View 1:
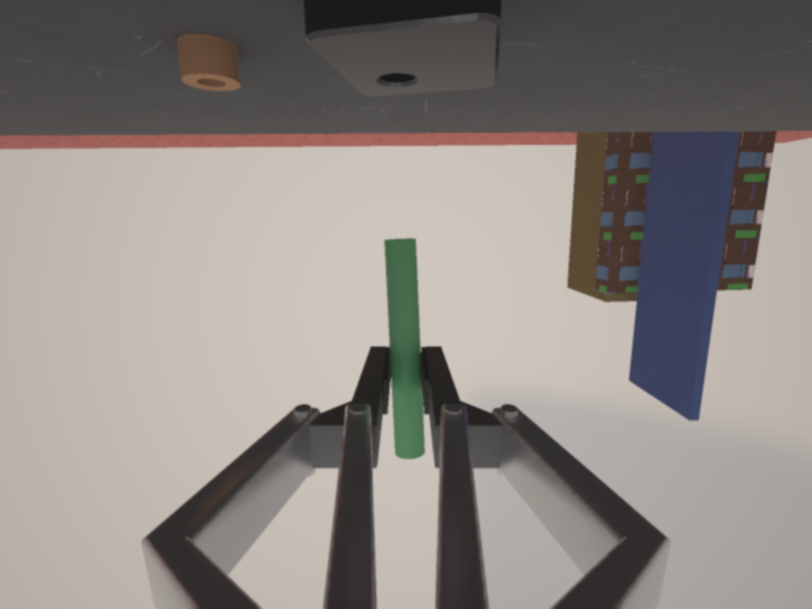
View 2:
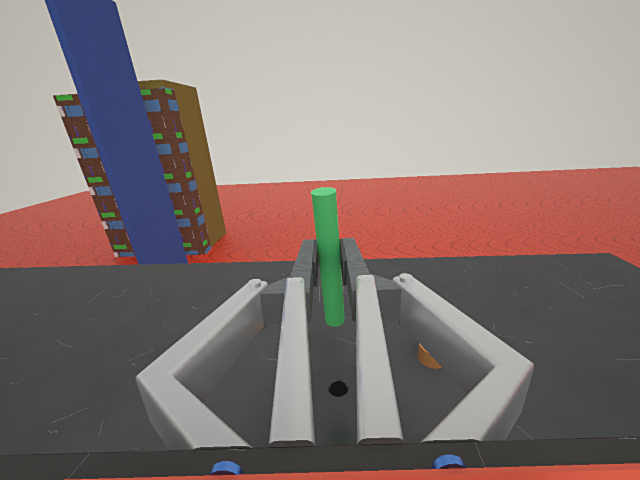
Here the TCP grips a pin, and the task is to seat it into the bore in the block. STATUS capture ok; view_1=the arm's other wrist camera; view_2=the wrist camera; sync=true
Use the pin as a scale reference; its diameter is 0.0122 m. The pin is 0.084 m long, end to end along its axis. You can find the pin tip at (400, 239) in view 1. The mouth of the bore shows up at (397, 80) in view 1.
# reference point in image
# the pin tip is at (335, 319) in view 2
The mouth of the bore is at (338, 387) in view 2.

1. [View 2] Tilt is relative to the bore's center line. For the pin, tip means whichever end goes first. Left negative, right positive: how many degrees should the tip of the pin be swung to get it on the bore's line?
-1.7°
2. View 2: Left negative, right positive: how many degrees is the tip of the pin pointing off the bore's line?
1.7°
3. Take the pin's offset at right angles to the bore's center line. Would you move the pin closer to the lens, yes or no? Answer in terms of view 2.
Yes
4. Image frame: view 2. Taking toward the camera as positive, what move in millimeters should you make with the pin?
5 mm
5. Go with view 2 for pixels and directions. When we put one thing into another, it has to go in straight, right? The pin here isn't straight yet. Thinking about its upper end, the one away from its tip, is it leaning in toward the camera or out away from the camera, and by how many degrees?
In toward the camera, 6.0 degrees.
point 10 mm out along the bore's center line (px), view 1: (397, 112)
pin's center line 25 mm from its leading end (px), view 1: (403, 304)
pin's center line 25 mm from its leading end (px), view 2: (332, 288)
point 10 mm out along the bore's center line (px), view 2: (337, 376)
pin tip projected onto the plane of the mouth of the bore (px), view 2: (338, 380)
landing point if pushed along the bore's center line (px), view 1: (397, 85)
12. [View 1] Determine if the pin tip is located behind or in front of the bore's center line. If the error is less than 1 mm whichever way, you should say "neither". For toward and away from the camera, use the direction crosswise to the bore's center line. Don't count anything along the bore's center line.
behind
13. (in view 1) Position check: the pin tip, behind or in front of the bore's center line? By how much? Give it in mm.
behind, 5 mm
